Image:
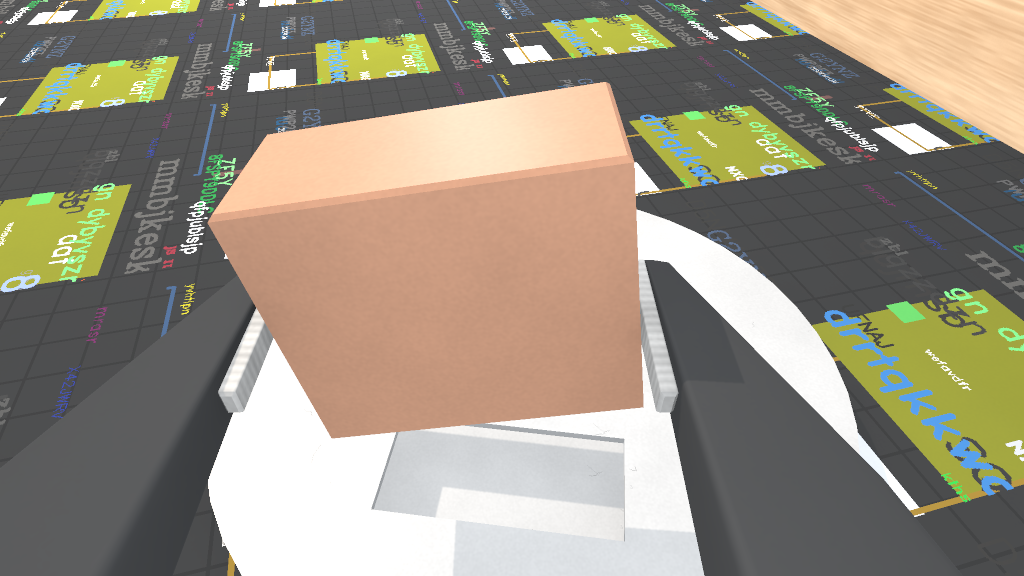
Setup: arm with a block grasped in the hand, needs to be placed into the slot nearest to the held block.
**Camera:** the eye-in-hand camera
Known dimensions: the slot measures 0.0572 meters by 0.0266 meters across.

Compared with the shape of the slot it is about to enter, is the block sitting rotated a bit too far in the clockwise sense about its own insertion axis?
No
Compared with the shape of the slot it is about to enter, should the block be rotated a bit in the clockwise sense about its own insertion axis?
Yes
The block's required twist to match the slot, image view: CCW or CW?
CW
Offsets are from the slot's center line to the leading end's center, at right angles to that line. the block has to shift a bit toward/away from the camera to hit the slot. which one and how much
away, 3.7 mm
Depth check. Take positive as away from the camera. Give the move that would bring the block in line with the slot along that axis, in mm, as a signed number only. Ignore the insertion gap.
+3.7
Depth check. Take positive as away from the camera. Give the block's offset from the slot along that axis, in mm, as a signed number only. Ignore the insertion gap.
-3.7
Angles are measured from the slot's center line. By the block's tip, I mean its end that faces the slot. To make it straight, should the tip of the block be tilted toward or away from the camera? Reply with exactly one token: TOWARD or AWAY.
AWAY
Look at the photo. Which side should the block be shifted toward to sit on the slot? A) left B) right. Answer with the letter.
B
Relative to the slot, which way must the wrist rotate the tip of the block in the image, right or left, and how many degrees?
Left, 9.1 degrees
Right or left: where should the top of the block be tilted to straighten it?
right
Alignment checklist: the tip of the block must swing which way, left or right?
left
